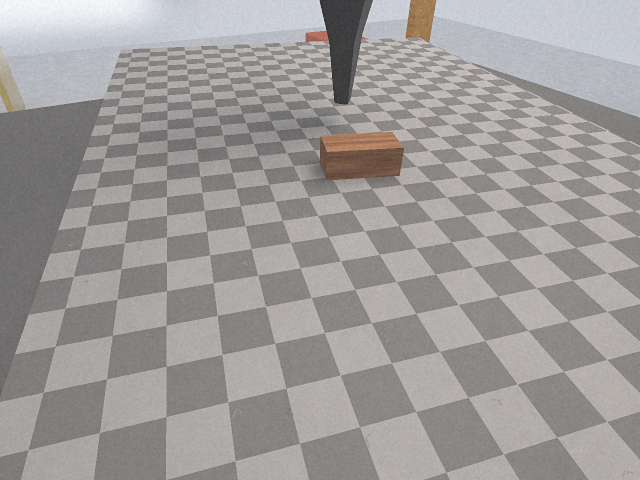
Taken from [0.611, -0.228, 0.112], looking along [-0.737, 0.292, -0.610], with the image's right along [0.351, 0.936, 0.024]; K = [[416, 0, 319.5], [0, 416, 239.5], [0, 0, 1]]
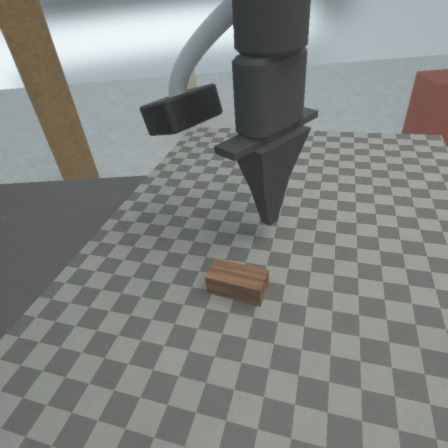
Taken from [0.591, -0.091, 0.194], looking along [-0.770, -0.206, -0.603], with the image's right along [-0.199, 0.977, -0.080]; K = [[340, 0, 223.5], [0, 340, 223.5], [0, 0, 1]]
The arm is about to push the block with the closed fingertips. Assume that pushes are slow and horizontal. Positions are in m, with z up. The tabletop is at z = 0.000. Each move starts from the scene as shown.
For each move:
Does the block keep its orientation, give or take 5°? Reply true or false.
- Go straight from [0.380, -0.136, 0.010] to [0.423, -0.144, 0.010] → false
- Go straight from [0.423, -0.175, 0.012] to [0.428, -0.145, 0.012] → false
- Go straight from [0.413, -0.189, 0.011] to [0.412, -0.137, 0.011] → false
